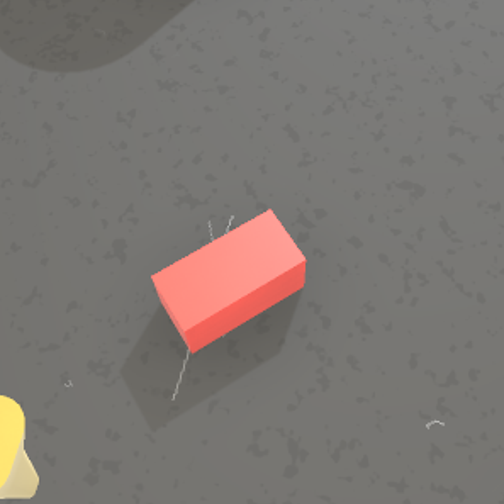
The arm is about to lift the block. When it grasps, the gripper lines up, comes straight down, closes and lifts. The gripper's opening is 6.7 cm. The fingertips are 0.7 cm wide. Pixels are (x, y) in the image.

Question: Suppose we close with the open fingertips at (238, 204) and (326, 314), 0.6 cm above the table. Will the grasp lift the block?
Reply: Yes.
